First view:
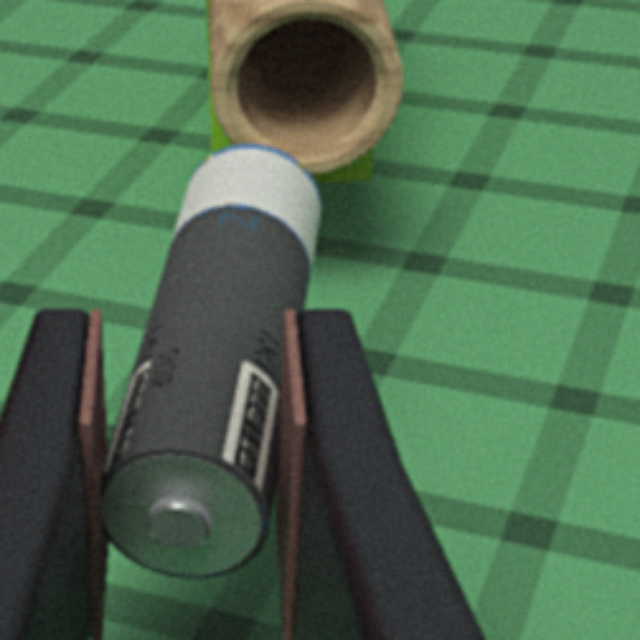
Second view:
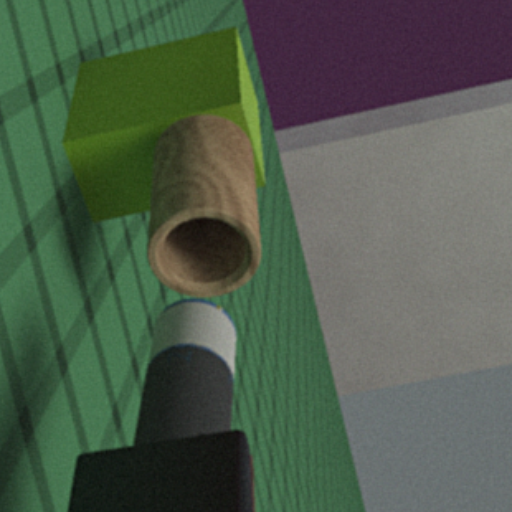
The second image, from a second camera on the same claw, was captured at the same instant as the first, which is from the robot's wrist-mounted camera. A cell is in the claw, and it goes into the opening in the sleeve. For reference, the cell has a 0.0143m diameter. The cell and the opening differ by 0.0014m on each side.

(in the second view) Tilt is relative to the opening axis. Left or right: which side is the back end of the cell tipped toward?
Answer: Left
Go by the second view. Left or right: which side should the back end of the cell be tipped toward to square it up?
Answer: Right
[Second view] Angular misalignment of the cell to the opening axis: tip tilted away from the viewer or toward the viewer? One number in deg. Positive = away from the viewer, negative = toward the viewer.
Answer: +8
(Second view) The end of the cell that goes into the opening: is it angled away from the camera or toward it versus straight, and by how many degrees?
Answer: Away from the camera, 8°
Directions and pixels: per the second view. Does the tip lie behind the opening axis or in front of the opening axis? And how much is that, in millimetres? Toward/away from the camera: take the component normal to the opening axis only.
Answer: 7.2 mm in front
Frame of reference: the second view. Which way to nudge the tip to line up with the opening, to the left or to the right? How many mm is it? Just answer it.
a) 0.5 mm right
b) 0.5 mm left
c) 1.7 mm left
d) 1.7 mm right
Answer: d
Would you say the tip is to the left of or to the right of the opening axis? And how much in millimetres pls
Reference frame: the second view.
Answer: 1.7 mm left
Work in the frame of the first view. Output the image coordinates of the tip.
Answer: (253, 202)
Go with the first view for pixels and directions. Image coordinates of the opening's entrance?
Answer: (307, 89)
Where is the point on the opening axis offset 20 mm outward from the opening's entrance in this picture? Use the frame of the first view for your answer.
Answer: (318, 165)
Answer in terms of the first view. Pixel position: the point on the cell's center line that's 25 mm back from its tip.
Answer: (222, 338)
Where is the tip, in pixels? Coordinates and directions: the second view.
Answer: (194, 332)
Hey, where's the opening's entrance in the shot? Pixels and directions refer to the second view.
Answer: (203, 255)
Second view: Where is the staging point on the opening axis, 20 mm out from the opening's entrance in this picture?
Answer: (204, 327)
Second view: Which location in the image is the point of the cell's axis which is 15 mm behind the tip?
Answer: (188, 391)
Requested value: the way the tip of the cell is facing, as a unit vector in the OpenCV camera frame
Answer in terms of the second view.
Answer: [0.07, -0.33, 0.94]
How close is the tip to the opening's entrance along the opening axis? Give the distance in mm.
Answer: 28.5 mm
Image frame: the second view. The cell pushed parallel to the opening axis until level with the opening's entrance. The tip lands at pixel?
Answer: (195, 226)
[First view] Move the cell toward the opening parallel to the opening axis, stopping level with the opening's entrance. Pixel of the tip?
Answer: (246, 90)
